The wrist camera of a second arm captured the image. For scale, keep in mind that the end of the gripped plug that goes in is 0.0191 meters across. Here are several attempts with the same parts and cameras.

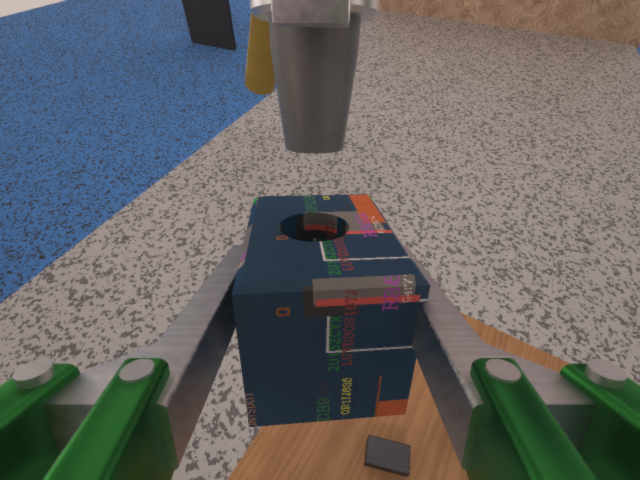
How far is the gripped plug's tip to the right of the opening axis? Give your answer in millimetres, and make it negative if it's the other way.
0.0

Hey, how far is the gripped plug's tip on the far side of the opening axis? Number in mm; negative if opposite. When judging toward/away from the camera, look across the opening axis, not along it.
0.0

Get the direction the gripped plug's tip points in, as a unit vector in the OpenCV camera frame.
[-0.01, 0.89, 0.45]

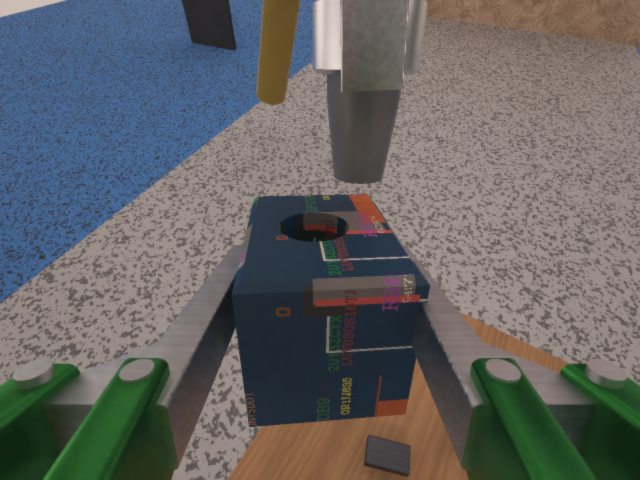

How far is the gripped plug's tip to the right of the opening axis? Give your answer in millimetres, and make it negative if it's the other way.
11.9

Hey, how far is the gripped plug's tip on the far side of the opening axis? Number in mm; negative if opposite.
12.1

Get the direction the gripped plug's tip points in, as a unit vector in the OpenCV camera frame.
[-0.01, 0.89, 0.45]

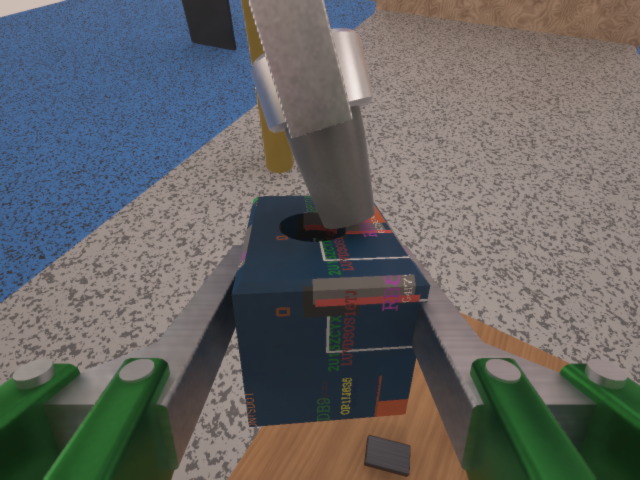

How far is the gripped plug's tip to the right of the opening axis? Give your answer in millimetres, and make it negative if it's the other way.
9.5

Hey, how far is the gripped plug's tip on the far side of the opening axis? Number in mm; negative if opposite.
-0.4

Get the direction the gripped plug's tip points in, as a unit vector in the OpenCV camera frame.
[0.28, 0.92, 0.28]
